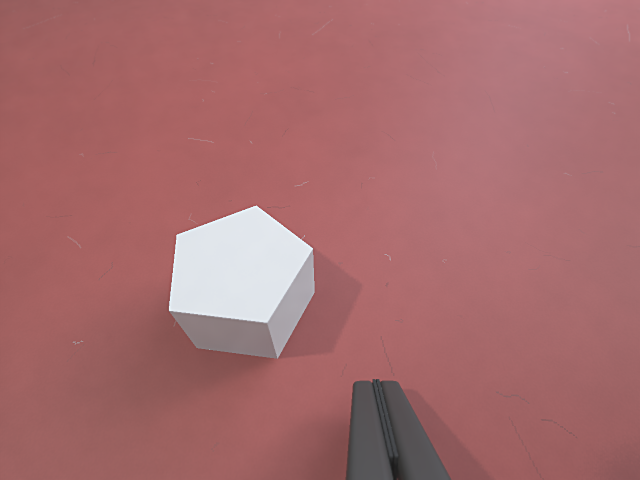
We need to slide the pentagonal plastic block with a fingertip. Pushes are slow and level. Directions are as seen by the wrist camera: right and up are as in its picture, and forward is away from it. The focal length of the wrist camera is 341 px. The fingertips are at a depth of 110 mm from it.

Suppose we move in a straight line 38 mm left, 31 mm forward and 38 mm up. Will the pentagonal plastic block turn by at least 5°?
Yes

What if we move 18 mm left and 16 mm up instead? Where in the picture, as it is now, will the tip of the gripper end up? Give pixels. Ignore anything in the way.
[320, 337]

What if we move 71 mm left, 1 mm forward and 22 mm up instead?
[156, 320]
